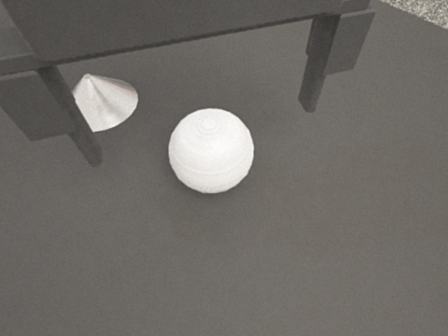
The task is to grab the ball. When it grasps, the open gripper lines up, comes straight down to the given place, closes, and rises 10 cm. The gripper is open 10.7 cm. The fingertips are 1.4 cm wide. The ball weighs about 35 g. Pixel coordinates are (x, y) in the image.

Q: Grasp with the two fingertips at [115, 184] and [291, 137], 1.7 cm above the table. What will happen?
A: It's held firmly, and lifts cleanly.
